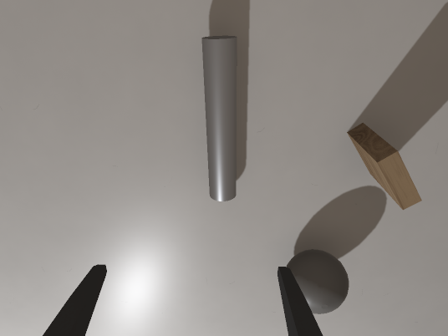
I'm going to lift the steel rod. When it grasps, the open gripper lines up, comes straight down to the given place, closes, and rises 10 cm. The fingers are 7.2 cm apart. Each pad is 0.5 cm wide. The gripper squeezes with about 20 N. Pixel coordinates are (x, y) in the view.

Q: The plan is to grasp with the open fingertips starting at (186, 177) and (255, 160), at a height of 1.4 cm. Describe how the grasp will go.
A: It swings in the fingers, since they grip too far from its center of mass.
